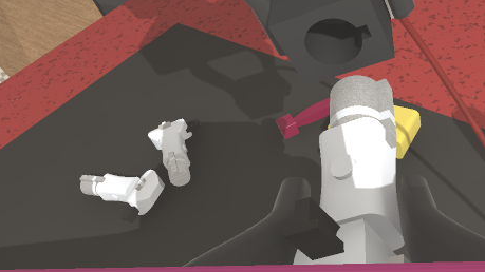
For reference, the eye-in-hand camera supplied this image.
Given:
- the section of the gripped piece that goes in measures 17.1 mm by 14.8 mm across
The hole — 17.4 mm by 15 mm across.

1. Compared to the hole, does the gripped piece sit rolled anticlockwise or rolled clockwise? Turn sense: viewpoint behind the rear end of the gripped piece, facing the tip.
anticlockwise
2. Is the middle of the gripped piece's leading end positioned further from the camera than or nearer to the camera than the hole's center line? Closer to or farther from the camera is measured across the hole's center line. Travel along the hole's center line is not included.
further
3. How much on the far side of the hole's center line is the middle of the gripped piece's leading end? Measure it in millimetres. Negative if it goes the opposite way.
14.9
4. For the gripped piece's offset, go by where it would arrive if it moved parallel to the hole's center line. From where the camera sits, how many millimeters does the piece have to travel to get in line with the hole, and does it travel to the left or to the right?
6.1 mm, to the left
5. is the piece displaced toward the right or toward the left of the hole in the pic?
toward the right
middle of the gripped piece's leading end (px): (356, 94)
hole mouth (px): (333, 42)
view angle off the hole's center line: 38°
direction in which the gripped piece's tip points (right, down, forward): [-0.02, -0.77, 0.64]
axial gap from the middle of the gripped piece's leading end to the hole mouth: 3.7 mm
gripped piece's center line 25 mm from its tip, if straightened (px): (358, 165)
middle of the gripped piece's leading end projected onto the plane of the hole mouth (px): (356, 85)
